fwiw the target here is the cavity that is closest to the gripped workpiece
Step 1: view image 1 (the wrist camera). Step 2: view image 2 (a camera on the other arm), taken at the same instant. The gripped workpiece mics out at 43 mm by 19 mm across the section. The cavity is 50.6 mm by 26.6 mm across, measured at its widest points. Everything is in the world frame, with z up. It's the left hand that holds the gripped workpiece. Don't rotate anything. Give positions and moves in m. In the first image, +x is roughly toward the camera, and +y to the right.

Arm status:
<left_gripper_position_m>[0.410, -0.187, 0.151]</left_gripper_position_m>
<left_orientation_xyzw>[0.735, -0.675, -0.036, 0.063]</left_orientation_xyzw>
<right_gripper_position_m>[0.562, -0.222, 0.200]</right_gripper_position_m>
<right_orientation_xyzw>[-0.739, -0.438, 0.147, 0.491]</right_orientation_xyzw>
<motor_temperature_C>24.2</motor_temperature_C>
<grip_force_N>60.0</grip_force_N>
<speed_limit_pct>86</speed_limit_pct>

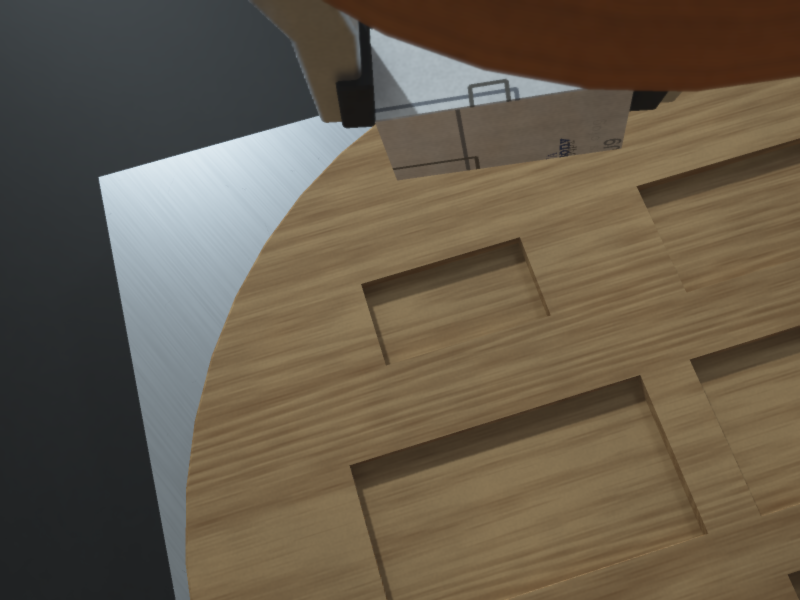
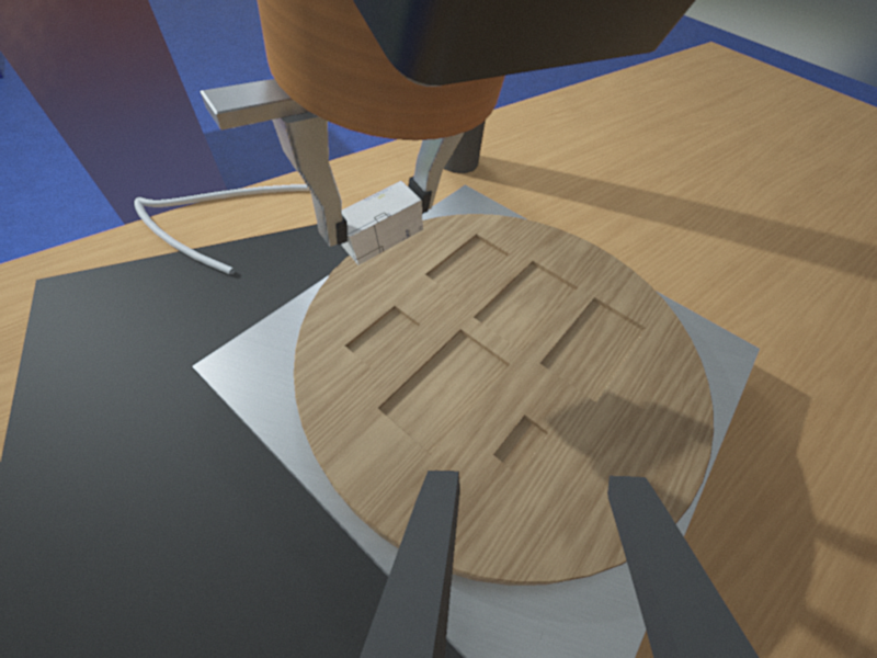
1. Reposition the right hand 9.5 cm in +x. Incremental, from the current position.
[0.095, 0.000, 0.000]
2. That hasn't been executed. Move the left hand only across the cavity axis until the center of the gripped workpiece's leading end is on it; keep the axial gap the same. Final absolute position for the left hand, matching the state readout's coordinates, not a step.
[0.417, -0.194, 0.151]
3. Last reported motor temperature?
24.2 C
